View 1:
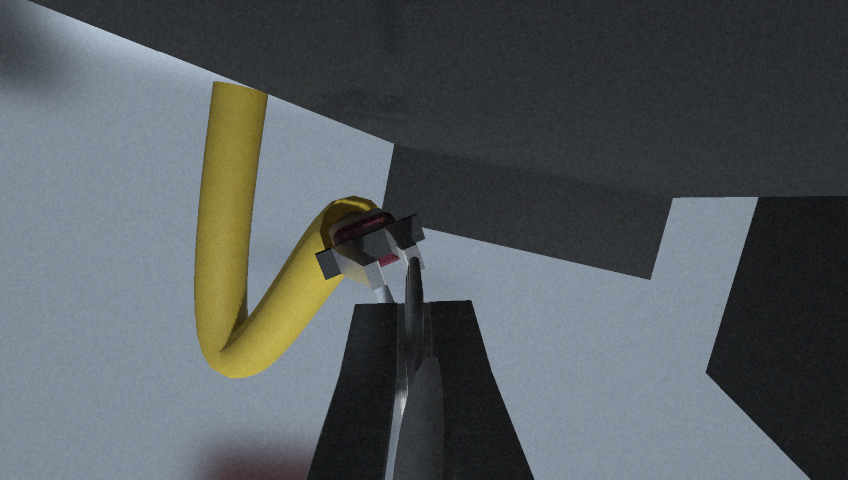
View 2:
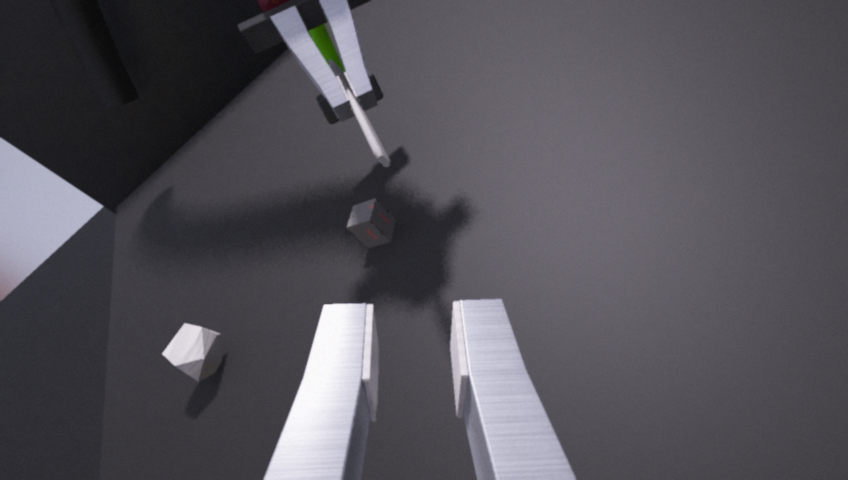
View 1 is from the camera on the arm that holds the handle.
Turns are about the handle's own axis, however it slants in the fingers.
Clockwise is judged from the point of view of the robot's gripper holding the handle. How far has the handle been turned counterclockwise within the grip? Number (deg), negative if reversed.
-13

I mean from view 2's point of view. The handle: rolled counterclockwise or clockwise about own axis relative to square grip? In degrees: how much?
counterclockwise, 13°

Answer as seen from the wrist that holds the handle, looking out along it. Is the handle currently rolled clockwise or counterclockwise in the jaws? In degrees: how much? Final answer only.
clockwise, 13°

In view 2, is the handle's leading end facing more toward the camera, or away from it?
toward
